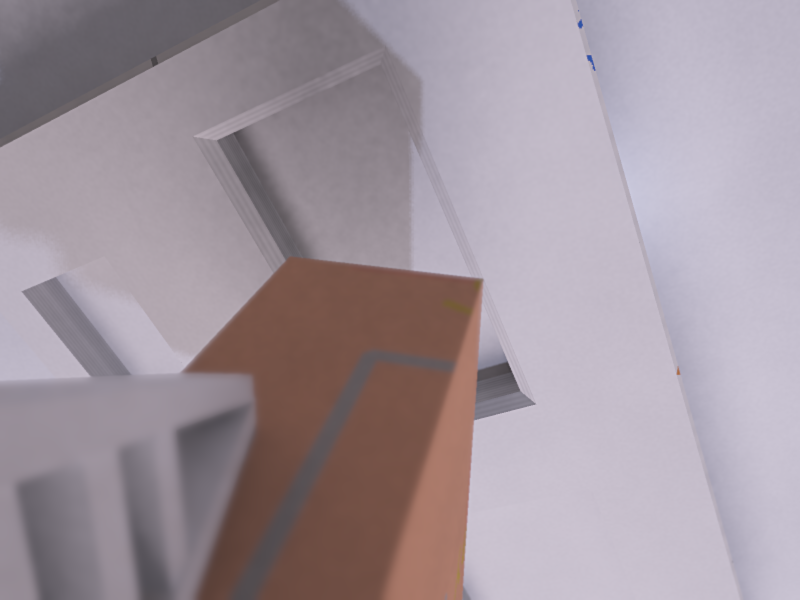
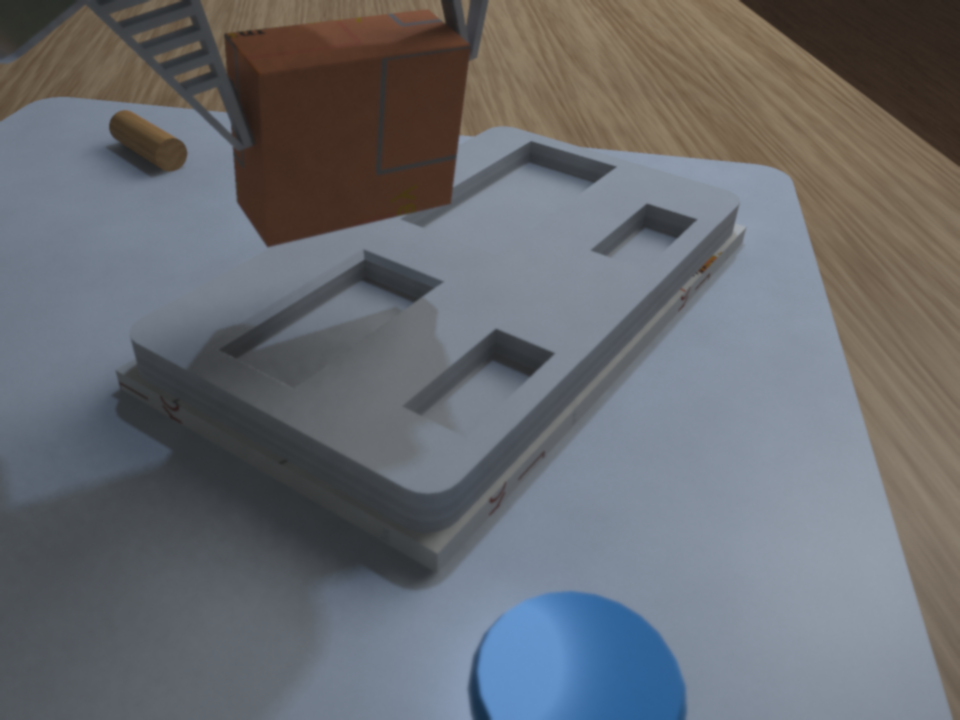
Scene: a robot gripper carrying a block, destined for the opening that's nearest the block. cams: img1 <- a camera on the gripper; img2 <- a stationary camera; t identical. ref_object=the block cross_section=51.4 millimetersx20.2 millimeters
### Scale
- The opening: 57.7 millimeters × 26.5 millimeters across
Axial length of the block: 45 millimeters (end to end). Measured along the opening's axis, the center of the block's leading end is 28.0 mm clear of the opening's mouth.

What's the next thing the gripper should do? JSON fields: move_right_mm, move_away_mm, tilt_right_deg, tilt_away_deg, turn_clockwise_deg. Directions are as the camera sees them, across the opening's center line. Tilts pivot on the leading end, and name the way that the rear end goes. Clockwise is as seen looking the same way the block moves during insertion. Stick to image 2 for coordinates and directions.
{"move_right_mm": -5.8, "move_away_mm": -7.8, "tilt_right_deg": -4, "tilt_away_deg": 8, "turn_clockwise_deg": -23}
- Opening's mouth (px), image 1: [379, 282]
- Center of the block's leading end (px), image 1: [389, 452]
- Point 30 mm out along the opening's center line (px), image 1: [342, 407]
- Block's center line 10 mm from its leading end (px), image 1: [363, 517]
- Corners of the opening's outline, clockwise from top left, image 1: [211, 144], [378, 67], [521, 398], [380, 435]
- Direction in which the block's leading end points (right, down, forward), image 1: [0.26, -0.50, 0.83]
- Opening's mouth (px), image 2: [332, 311]
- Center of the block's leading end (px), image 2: [346, 204]
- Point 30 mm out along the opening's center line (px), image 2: [324, 211]
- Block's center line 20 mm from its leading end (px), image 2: [348, 135]
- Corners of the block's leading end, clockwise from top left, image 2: [236, 203], [414, 166], [450, 204], [267, 248]
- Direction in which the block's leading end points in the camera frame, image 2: [-0.13, 0.71, 0.69]
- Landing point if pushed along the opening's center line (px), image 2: [352, 294]
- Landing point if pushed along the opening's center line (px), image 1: [411, 328]
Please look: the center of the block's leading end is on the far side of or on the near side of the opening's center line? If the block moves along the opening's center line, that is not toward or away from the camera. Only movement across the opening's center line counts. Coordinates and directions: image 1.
Far side
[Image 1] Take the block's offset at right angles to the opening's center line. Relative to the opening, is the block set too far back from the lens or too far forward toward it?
Too far back from the lens, 7.1 mm.
